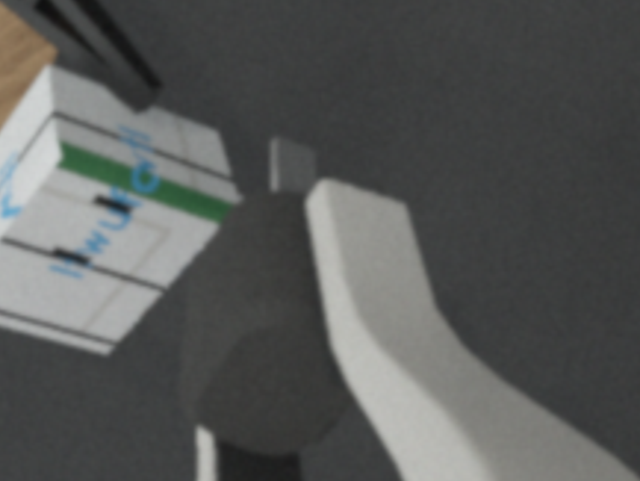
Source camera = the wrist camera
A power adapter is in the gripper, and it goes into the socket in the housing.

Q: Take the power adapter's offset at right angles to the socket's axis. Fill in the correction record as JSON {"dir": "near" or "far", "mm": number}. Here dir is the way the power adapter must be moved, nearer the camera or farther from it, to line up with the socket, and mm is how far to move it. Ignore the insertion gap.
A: {"dir": "far", "mm": 3.9}
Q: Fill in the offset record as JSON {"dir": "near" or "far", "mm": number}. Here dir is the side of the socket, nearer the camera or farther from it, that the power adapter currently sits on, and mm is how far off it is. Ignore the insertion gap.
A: {"dir": "near", "mm": 3.9}
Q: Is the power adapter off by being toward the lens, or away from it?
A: Toward the lens, 3.9 mm.
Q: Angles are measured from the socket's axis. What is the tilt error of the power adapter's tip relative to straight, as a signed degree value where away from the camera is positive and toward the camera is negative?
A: +8°
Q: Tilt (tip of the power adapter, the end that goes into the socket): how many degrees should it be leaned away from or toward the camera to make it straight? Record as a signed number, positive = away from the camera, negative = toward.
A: -8°
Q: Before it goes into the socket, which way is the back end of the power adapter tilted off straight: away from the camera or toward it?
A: The back end is tilted 8° toward the camera.
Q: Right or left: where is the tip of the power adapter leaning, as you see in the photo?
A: right
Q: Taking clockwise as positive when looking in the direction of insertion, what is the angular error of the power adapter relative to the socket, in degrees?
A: -11°
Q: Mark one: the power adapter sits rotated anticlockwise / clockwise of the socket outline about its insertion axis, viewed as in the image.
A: anticlockwise
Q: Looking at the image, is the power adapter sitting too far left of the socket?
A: No
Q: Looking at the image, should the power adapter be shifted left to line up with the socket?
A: Yes
